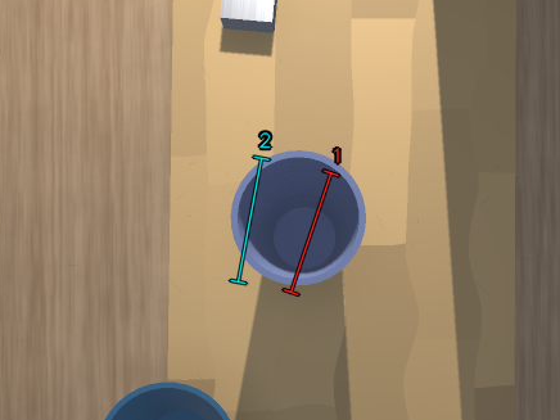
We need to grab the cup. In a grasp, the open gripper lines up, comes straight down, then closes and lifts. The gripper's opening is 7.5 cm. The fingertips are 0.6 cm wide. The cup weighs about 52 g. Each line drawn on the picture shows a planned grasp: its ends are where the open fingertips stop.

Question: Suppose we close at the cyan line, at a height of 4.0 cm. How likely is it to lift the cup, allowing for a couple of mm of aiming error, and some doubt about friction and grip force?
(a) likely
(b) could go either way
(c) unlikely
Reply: c
